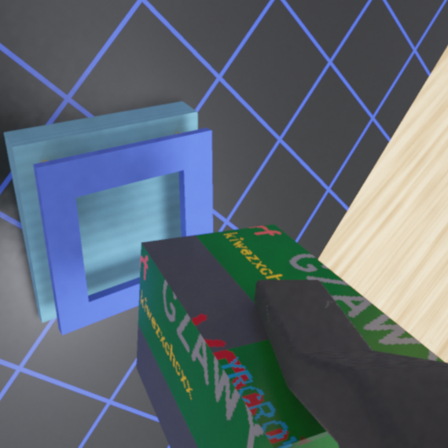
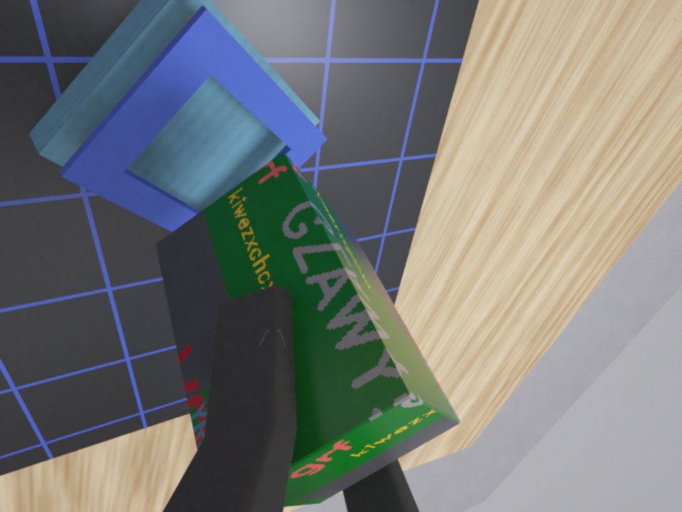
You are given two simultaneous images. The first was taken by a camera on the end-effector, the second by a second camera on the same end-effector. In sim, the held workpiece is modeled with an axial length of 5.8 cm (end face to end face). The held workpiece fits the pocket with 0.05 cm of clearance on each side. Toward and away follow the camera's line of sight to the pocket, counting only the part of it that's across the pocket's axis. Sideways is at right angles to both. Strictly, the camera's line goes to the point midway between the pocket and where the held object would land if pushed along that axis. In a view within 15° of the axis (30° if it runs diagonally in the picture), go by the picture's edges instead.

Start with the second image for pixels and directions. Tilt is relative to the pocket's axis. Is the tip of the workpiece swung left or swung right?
It's swung right.
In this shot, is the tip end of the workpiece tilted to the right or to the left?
It's tilted to the right.
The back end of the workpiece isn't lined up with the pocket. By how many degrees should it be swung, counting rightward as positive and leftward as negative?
+8°
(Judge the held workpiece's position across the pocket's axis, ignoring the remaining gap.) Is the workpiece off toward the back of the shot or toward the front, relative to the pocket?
Toward the front
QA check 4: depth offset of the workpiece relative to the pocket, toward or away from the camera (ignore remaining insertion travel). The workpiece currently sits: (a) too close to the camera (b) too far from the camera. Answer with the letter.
a
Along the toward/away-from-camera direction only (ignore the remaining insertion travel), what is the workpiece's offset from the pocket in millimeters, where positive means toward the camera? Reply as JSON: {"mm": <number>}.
{"mm": 1.1}
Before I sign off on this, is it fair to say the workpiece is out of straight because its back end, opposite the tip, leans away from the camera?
Yes
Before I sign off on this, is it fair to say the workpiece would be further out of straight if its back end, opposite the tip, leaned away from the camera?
Yes
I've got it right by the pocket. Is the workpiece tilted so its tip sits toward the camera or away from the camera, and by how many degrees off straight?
Tip toward the camera, 3°
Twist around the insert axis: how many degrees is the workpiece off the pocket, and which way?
6°, clockwise
